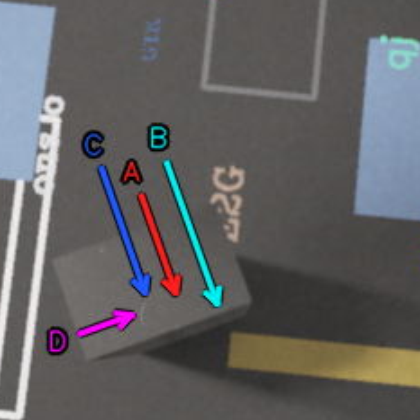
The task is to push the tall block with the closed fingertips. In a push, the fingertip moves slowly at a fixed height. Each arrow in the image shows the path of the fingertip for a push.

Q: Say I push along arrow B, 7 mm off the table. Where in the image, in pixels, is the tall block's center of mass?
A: (169, 293)

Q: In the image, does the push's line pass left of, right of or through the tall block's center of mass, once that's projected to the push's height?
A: Right of it

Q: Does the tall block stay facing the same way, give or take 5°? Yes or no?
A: No
